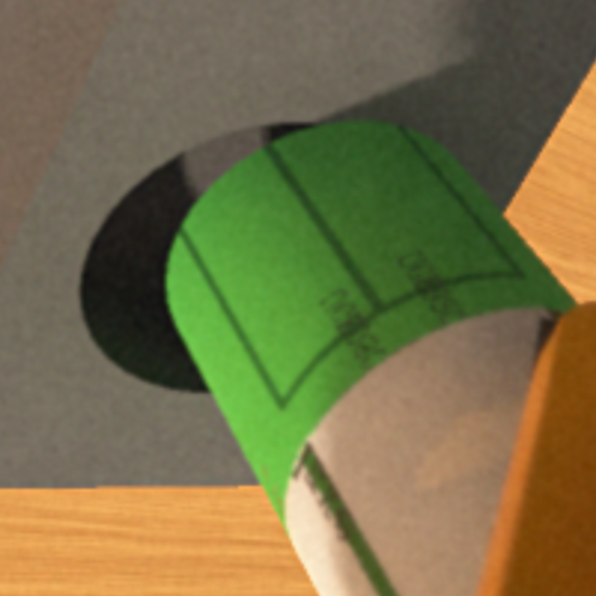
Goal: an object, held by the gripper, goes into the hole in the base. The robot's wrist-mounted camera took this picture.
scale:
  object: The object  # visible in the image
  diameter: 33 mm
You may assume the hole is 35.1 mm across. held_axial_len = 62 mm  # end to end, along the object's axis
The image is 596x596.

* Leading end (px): (331, 254)
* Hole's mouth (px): (266, 266)
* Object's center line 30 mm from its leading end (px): (457, 439)
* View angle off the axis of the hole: 44°
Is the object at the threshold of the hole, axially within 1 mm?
Yes
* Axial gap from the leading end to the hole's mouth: 1 mm
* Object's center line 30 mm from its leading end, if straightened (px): (456, 448)
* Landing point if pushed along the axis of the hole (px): (328, 250)
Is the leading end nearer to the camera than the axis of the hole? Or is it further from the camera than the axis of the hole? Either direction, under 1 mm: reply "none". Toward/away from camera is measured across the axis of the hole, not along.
Further
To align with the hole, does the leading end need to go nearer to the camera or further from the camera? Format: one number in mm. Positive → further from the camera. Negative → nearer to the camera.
-2
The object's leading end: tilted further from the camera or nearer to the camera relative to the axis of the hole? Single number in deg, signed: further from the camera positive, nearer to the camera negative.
2
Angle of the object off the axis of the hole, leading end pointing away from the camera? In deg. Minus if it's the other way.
2
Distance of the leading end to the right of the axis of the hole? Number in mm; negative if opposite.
6
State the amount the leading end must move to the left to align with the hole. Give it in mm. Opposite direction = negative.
6
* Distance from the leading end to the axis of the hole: 6 mm
